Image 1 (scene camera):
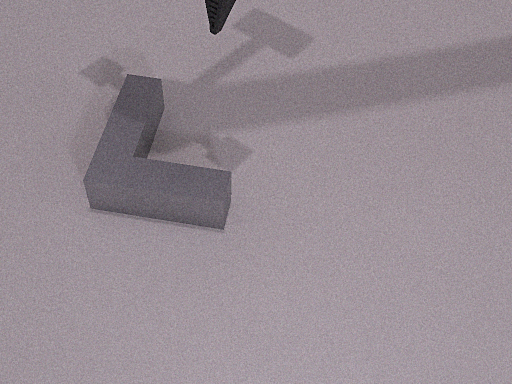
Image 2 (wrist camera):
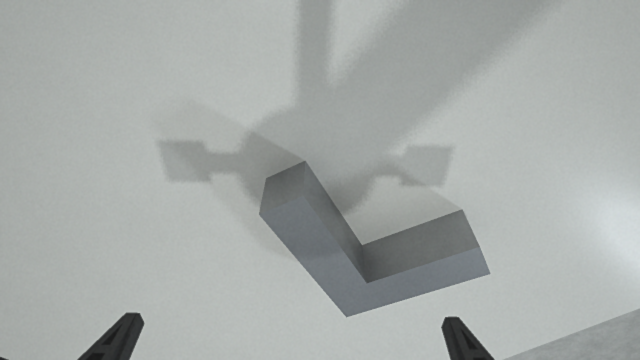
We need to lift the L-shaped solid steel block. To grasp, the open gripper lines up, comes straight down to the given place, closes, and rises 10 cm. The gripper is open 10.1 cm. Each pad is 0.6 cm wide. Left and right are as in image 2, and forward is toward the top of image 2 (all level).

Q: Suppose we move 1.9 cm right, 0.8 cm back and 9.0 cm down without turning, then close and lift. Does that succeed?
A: No

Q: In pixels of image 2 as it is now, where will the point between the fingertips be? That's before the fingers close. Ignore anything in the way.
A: (339, 179)

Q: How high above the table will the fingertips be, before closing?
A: 1.3 cm

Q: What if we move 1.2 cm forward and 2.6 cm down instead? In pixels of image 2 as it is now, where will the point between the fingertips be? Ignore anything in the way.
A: (296, 238)
